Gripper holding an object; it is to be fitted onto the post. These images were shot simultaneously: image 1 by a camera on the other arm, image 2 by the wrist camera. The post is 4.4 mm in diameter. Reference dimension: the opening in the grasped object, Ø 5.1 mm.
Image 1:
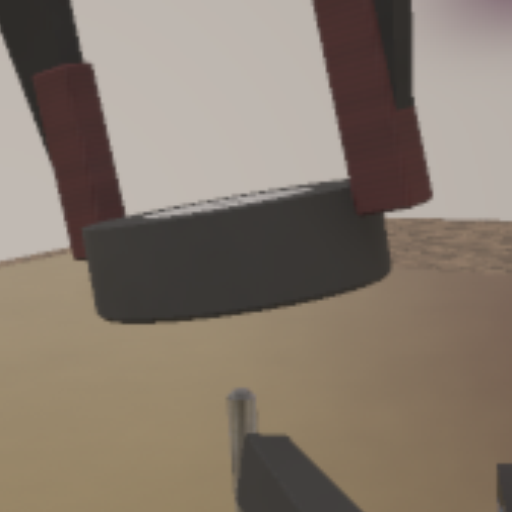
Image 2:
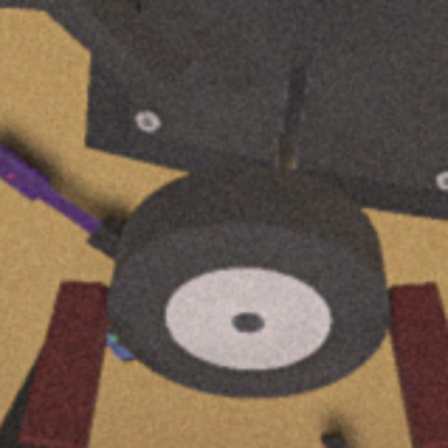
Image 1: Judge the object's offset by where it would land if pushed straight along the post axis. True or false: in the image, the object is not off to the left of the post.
True

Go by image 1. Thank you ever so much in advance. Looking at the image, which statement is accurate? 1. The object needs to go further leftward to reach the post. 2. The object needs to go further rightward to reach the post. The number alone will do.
1

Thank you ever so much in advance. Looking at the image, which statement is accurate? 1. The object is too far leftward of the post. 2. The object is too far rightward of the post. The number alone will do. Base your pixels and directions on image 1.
2

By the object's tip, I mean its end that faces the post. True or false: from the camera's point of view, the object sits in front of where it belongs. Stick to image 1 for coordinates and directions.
True

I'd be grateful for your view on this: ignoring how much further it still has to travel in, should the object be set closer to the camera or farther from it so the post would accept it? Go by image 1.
farther

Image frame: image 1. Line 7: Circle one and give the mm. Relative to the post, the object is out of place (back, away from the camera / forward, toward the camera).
Forward, toward the camera, 2.9 mm

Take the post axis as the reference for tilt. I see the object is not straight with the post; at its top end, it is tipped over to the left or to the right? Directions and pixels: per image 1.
It is tipped to the left.

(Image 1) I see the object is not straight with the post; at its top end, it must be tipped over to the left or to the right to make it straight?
It must be tipped to the right.

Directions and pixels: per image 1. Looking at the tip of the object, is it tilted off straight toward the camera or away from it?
Toward
